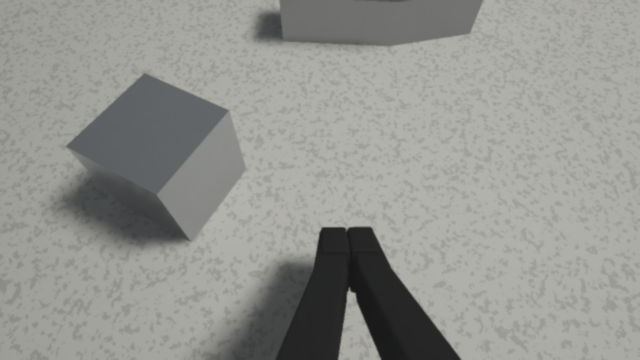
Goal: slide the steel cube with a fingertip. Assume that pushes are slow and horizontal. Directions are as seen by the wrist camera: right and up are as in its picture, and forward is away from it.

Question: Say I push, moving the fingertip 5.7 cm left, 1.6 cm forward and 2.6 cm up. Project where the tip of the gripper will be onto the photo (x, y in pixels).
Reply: (190, 168)

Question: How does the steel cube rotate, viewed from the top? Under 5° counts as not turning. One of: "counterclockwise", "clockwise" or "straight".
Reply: straight
